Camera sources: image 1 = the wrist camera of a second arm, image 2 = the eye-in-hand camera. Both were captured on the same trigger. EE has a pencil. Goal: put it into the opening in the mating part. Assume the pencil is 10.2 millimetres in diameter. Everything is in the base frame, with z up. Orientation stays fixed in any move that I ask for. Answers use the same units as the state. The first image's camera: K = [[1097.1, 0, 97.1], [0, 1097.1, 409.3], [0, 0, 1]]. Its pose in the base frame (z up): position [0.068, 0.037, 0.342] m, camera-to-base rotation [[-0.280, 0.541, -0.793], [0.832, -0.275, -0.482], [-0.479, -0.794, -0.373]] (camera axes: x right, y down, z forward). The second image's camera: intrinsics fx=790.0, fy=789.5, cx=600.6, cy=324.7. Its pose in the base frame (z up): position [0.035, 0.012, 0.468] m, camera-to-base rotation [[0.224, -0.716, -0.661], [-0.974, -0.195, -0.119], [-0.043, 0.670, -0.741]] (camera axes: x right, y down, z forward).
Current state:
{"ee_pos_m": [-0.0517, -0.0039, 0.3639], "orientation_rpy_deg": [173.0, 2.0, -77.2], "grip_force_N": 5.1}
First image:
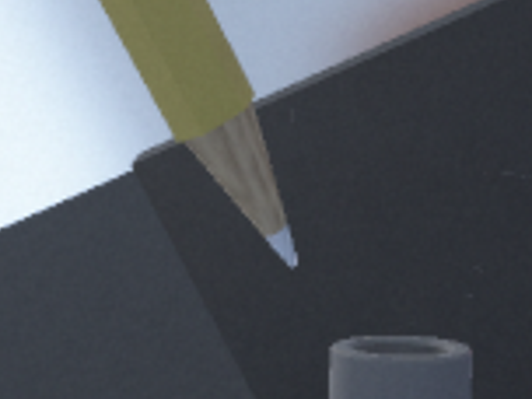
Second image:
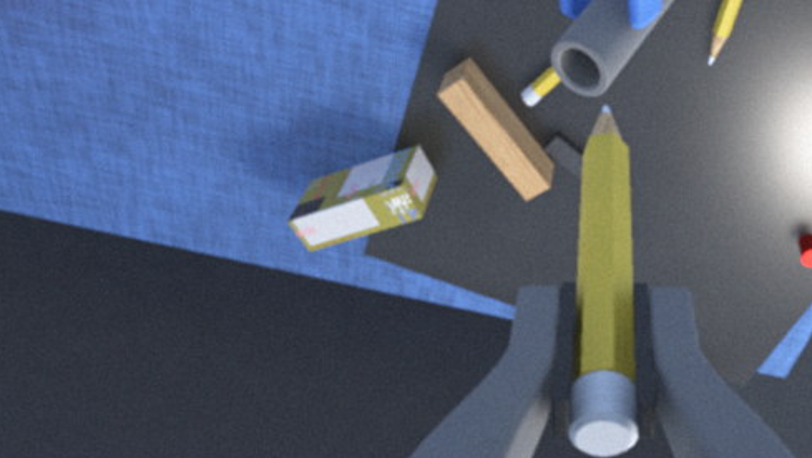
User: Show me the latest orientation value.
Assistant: [173.0, 2.0, -77.2]
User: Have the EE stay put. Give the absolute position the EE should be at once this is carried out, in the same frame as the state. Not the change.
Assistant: [-0.0517, -0.0039, 0.3639]
